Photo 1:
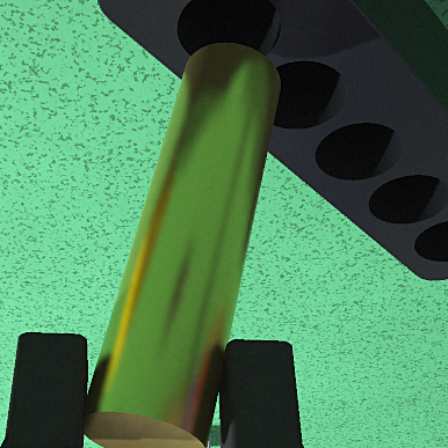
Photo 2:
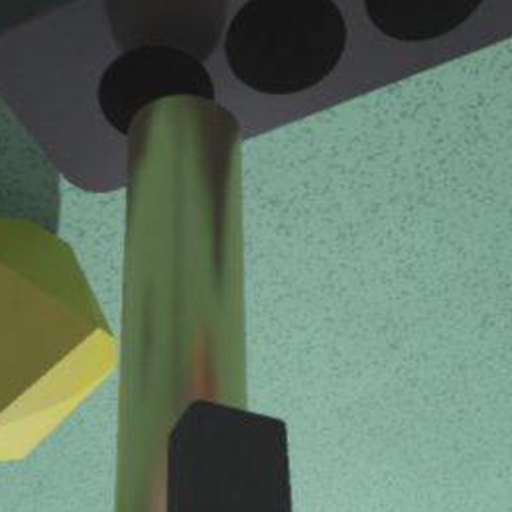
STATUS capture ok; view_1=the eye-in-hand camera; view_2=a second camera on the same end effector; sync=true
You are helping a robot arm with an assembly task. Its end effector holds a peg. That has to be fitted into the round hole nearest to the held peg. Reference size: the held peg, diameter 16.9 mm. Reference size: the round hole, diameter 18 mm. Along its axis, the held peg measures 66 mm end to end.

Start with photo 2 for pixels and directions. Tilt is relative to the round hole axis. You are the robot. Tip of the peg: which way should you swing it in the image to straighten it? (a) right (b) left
b
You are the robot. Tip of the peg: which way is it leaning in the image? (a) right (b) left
a
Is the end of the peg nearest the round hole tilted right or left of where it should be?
right
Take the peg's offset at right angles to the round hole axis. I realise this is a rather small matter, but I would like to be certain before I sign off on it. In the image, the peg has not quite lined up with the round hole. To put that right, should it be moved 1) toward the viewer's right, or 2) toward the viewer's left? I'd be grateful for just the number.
2
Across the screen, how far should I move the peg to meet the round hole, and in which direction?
4 mm to the left
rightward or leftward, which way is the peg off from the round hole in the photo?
rightward
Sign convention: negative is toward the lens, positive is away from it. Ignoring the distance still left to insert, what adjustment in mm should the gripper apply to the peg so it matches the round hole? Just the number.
-1
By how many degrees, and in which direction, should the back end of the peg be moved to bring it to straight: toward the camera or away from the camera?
10°, toward the camera
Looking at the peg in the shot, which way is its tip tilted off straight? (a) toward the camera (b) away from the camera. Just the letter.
a
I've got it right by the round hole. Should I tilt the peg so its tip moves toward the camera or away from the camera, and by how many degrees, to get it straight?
Tip away from the camera, 10°
